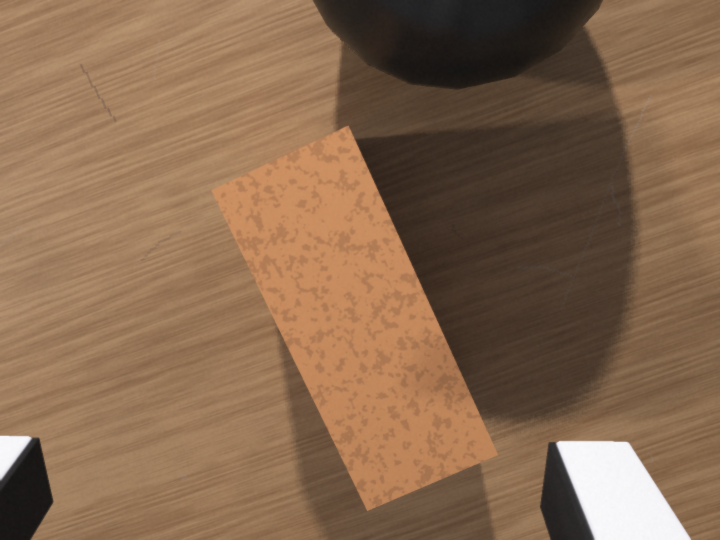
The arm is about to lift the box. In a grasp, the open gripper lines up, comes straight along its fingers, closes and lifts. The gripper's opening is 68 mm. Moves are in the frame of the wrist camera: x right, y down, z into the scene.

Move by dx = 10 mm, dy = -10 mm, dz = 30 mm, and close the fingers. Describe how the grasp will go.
The fingers miss it, and close on air.
